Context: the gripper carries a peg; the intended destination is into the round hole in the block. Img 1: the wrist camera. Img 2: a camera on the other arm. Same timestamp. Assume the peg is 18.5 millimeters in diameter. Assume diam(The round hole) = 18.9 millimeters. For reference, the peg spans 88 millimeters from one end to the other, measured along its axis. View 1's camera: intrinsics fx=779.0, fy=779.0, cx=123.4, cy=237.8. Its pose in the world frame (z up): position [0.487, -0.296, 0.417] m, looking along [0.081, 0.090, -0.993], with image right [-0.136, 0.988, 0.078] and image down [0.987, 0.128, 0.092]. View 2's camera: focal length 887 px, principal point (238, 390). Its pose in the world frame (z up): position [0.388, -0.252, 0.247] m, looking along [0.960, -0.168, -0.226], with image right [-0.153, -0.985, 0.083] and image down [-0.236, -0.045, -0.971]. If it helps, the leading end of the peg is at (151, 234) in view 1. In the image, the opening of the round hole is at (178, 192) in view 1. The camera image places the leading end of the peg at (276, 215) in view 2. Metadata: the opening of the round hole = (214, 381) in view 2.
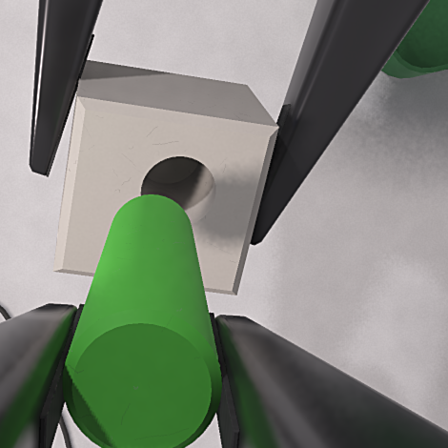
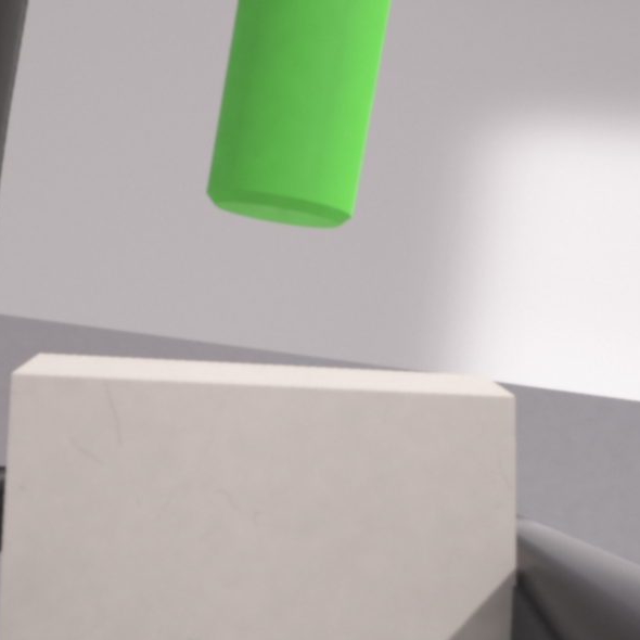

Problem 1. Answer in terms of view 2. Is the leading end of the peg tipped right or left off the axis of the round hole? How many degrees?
Left, 8°

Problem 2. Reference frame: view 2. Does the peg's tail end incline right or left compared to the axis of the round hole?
Right

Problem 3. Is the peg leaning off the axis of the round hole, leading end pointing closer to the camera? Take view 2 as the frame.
No

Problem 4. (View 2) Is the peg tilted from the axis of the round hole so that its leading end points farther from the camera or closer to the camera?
Farther

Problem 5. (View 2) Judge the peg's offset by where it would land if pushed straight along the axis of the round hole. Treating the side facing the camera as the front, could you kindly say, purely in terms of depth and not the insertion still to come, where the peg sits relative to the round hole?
Behind it

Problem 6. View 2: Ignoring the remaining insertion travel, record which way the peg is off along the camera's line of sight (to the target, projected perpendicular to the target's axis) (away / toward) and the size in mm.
Away, 4.3 mm

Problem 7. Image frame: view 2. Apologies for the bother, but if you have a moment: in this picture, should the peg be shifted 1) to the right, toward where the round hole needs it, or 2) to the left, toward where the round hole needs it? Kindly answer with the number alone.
2

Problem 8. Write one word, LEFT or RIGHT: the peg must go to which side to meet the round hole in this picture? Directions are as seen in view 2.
LEFT
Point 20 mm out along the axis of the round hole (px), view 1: (186, 223)
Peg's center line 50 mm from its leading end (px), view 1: (147, 296)
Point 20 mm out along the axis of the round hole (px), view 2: (219, 217)
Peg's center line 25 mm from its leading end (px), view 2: (311, 13)
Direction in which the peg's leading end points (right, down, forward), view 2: [-0.17, 0.98, 0.08]
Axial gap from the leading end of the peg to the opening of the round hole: 21.7 mm
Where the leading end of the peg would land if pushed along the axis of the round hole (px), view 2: (272, 387)
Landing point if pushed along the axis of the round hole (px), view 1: (146, 199)

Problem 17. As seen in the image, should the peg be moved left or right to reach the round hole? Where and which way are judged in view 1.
Right
